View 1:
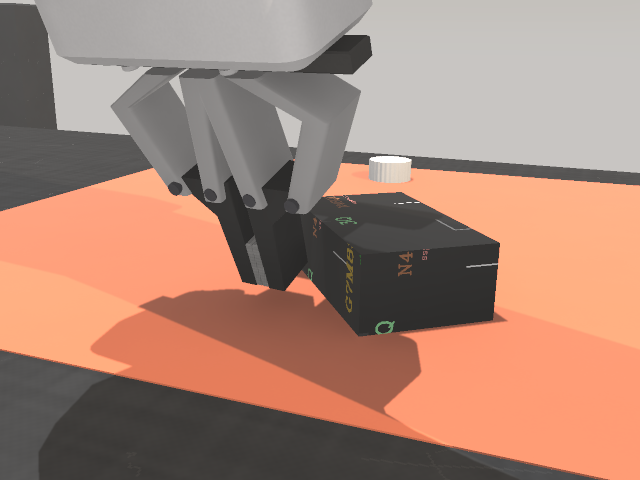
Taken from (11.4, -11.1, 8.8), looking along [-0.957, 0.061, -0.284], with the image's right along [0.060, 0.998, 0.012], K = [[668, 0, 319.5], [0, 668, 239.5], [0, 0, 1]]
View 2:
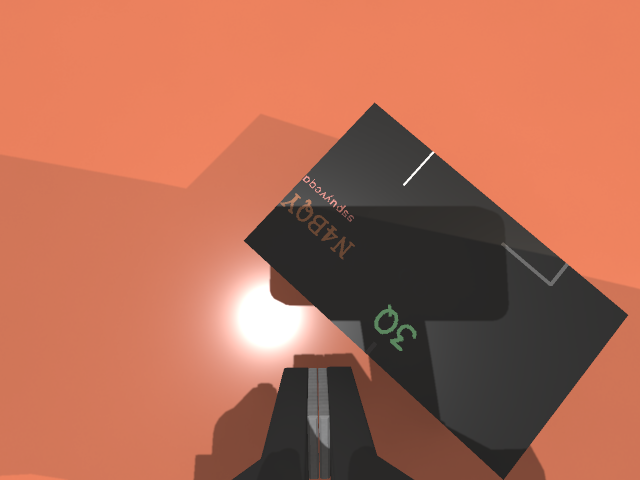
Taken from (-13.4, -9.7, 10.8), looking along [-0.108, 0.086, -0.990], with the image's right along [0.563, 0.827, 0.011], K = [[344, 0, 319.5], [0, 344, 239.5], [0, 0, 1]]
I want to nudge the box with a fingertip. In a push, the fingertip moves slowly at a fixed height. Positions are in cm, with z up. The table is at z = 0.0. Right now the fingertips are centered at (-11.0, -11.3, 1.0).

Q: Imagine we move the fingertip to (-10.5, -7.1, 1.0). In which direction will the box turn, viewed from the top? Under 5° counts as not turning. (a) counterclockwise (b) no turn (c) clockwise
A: a
